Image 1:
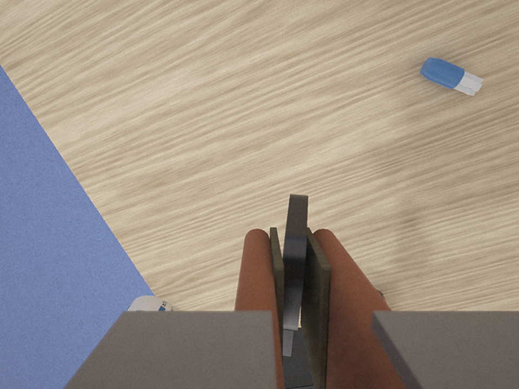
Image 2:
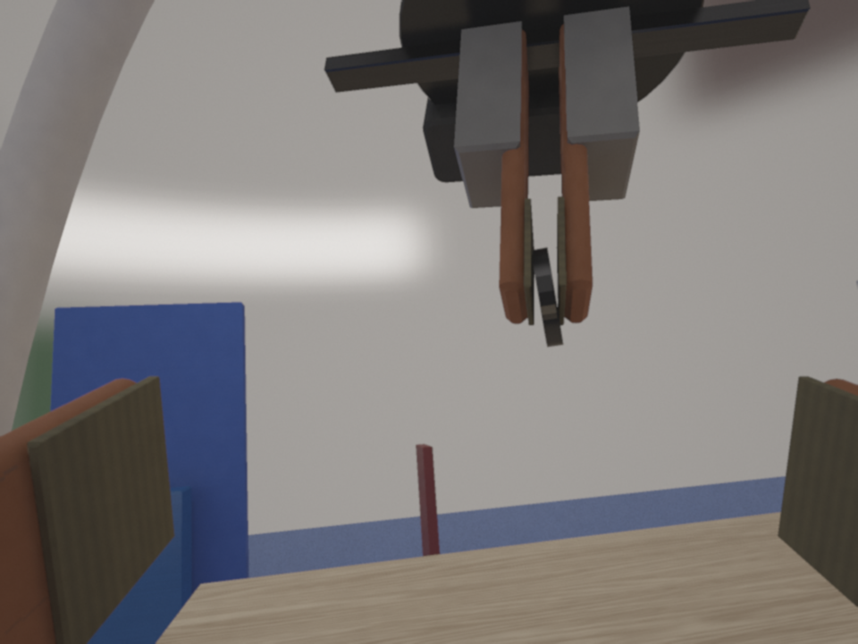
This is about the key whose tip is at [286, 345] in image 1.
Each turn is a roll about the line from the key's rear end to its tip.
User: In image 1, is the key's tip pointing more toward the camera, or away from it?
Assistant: away

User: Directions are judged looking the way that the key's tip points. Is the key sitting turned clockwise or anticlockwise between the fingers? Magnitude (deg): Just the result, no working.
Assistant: clockwise, 8 degrees
